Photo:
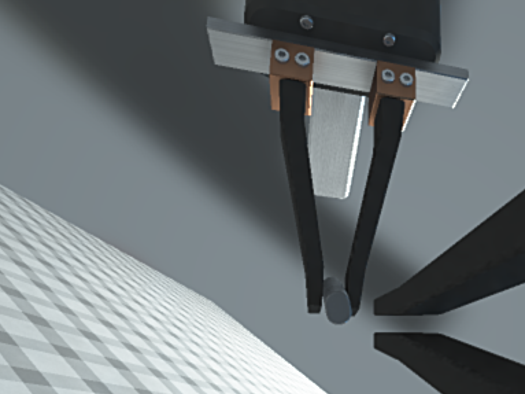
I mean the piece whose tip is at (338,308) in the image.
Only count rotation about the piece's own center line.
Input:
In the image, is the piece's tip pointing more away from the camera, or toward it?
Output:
toward
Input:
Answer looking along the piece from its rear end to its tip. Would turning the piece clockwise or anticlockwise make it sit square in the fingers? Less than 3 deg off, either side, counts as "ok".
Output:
anticlockwise
